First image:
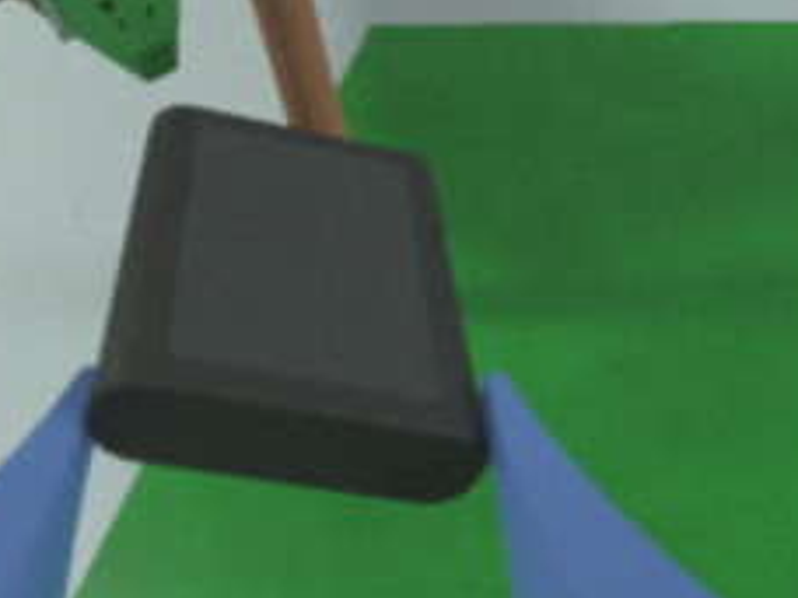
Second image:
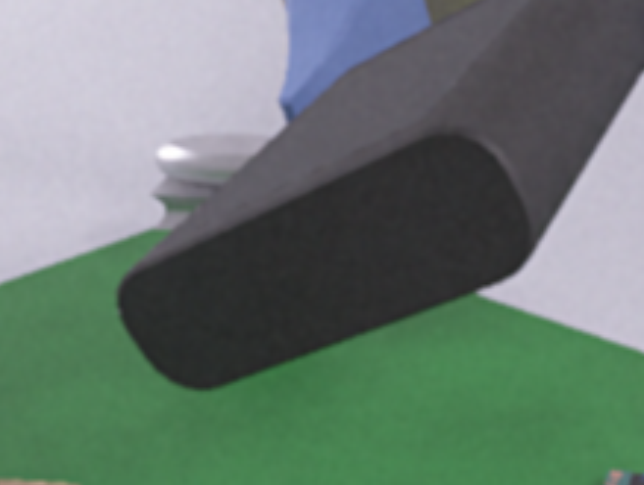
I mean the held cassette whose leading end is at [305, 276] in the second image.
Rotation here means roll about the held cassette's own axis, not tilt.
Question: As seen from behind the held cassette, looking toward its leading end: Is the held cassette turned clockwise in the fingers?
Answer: yes
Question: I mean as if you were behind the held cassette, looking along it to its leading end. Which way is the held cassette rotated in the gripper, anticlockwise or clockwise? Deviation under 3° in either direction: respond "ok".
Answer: clockwise
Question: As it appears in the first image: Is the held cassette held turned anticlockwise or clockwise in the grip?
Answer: clockwise
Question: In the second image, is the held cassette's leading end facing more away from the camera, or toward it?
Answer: toward
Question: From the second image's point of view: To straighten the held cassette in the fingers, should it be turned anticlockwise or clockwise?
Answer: clockwise
